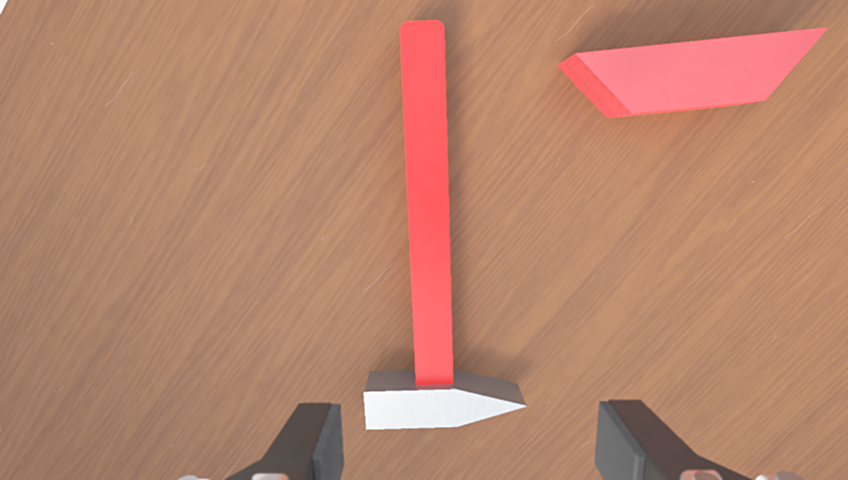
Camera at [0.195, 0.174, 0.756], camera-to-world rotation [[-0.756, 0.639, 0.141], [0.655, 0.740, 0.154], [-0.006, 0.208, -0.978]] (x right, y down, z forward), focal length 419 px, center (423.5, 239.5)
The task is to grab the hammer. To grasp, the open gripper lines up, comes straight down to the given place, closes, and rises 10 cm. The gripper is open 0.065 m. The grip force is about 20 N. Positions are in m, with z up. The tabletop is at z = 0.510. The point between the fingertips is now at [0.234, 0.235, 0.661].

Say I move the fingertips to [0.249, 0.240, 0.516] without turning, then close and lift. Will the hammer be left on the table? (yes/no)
no

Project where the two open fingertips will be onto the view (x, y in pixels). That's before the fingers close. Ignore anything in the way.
[376, 294] and [484, 293]

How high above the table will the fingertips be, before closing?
0.006 m
